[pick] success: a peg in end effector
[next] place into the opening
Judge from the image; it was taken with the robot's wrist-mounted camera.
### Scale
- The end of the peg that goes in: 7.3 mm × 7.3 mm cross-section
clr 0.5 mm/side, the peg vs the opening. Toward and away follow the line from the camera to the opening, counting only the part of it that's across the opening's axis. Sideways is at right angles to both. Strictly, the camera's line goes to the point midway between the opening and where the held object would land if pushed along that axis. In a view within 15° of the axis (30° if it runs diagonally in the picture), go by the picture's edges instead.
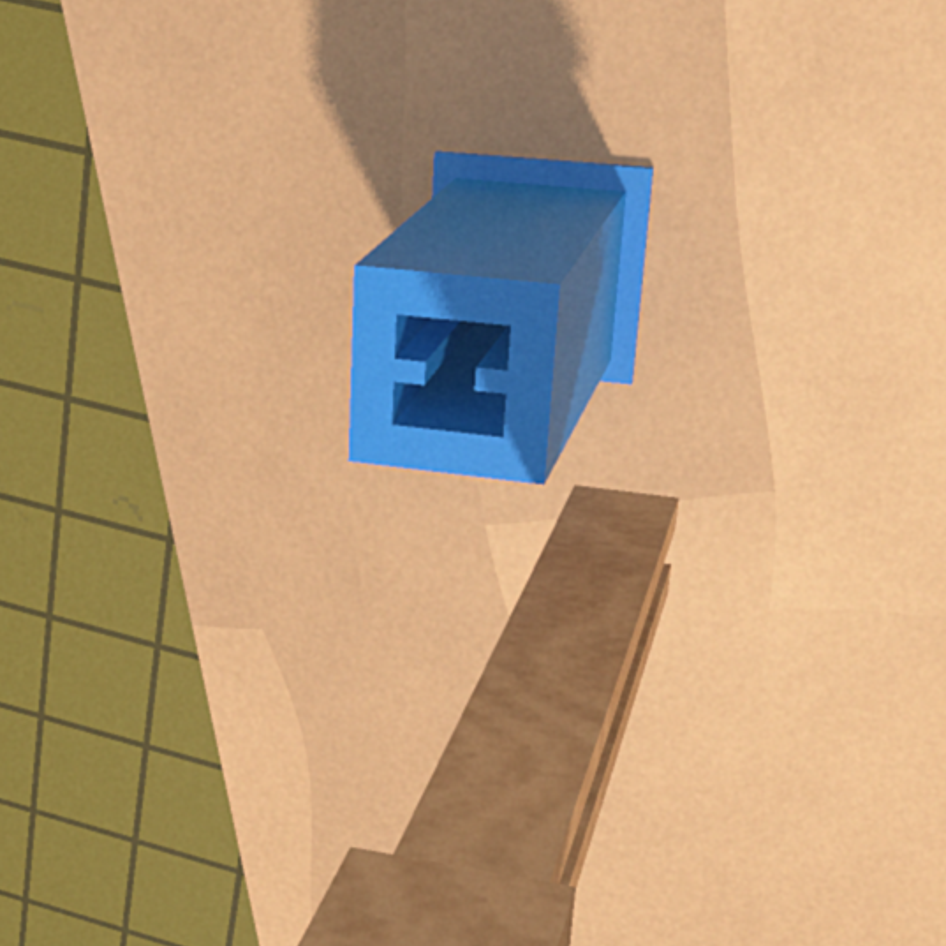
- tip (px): (622, 537)
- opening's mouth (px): (450, 376)
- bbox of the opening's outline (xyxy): [392, 314, 510, 437]
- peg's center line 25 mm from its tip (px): (561, 690)
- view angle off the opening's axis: 21 deg
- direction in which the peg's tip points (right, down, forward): [0.29, -0.40, 0.87]
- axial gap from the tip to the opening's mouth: 3 mm
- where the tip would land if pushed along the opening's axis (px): (627, 523)
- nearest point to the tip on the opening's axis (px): (440, 388)
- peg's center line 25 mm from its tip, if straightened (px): (561, 690)
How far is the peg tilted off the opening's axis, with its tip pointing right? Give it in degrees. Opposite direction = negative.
0
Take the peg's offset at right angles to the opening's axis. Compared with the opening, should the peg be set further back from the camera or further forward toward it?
Further forward
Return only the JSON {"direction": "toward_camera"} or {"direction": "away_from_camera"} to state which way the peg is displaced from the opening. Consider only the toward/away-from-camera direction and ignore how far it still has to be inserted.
{"direction": "away_from_camera"}
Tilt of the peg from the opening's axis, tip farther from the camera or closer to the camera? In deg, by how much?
0 deg
